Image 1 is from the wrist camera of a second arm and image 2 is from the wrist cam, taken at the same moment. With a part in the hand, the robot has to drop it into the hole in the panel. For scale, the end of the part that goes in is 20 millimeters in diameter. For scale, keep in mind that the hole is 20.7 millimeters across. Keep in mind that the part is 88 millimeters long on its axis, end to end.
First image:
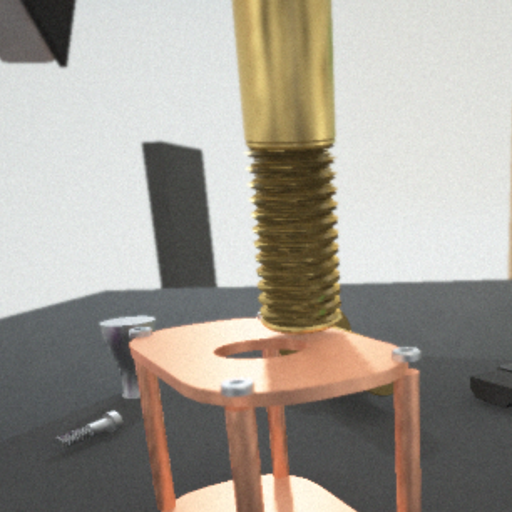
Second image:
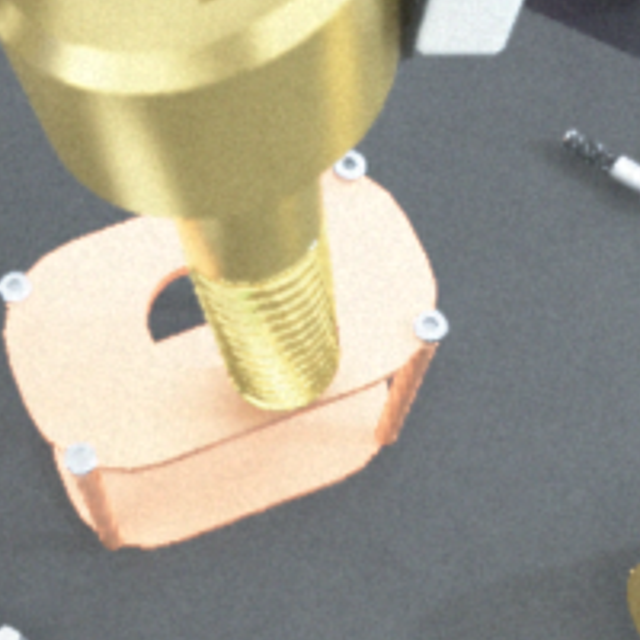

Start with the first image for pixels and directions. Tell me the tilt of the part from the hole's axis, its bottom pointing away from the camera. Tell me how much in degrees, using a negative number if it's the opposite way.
+9
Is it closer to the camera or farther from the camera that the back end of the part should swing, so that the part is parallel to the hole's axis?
farther
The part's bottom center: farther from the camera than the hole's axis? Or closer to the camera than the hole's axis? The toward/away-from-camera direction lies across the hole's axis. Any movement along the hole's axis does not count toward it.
farther
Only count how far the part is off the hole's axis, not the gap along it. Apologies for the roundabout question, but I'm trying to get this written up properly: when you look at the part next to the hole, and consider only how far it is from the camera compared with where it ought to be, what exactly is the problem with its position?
It's too far from the camera
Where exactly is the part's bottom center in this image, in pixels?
(301, 321)
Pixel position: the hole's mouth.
(261, 348)
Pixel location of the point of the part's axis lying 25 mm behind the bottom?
(294, 214)
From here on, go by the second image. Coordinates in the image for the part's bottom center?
(283, 359)
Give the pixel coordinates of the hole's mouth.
(203, 314)
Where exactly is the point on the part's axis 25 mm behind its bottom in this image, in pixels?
(265, 281)
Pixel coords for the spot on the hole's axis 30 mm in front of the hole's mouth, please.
(198, 210)
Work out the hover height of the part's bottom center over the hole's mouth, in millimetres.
2.9
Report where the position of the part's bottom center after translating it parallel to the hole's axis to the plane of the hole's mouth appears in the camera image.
(282, 367)
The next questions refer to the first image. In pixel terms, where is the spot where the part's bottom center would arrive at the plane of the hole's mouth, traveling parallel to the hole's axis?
(302, 332)
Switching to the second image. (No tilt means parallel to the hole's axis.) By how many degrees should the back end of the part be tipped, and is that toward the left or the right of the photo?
9°, toward the right.
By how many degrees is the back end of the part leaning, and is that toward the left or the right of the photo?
9°, toward the left.
